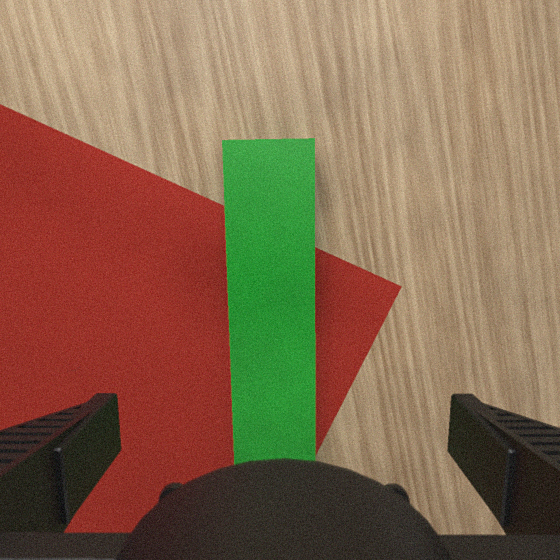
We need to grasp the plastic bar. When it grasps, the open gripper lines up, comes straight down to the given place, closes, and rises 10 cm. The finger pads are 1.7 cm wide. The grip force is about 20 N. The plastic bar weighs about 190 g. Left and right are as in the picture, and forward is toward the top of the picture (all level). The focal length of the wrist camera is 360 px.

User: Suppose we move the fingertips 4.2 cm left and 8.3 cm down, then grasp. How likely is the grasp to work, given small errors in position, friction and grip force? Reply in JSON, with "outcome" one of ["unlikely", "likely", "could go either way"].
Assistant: {"outcome": "unlikely"}

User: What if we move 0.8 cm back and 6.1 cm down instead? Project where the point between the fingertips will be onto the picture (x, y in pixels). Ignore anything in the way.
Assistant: [283, 370]

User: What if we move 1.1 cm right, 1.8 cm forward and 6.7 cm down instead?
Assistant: [305, 314]

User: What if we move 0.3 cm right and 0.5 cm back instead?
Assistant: [293, 436]

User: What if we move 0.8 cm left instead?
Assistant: [257, 422]

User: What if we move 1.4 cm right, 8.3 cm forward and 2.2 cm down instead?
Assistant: [325, 162]

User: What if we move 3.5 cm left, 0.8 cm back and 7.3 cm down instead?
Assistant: [216, 360]

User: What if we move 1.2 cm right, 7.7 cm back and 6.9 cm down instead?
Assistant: [306, 487]

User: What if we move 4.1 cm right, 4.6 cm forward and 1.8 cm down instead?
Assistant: [402, 271]
